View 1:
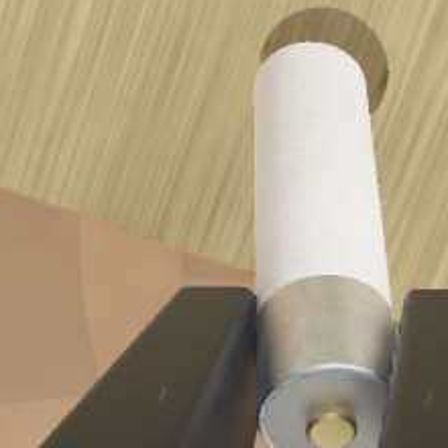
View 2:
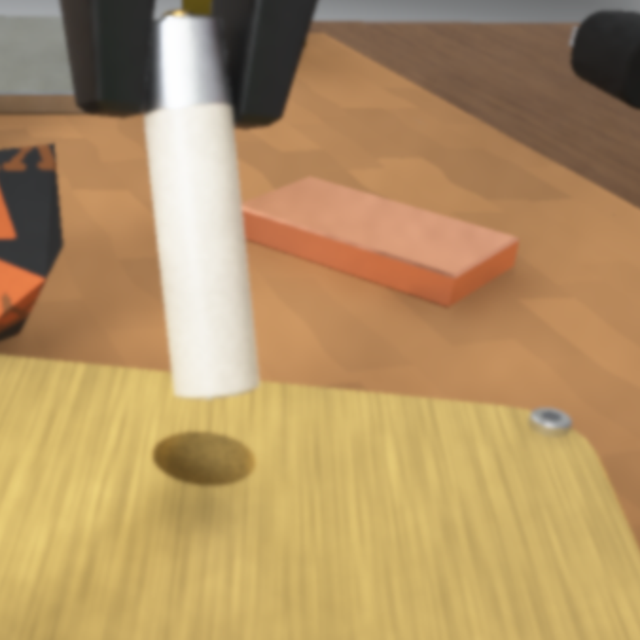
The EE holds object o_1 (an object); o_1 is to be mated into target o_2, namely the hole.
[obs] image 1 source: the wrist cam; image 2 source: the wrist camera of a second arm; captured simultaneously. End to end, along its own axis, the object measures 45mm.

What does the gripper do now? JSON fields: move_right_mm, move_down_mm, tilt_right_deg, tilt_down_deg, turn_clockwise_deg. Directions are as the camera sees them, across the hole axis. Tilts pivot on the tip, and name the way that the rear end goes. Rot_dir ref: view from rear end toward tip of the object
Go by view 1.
{"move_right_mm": 0.9, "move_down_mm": -0.1, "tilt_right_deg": -4, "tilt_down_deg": -23, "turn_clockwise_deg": 0}
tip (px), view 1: (310, 87)
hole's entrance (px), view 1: (323, 71)
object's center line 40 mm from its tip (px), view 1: (328, 381)
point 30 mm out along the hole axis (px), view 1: (308, 130)
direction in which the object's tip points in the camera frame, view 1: [-0.17, -0.63, 0.76]
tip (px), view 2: (217, 392)
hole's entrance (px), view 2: (204, 457)
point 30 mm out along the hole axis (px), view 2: (226, 232)
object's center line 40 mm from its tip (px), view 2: (181, 58)
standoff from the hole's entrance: 9.2 mm
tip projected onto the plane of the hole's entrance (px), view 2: (210, 456)
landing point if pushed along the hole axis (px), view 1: (314, 72)

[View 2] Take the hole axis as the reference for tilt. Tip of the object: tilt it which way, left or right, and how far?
12° to the left

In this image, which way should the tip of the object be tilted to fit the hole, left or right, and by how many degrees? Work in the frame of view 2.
Left, 12 degrees

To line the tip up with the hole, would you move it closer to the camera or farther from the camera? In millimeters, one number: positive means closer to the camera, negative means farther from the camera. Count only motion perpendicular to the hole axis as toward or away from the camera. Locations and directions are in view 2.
0.4

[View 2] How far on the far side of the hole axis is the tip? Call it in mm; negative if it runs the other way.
0.4
